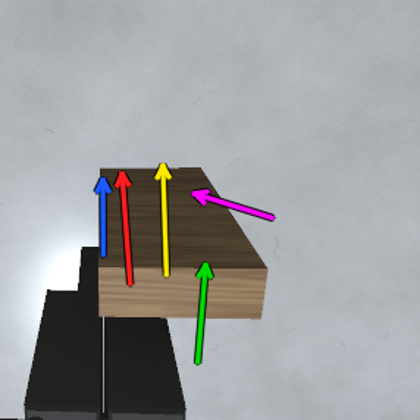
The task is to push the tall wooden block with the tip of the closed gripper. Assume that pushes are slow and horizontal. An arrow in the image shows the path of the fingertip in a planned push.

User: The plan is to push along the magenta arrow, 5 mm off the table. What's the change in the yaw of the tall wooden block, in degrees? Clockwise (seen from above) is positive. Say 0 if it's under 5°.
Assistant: 0
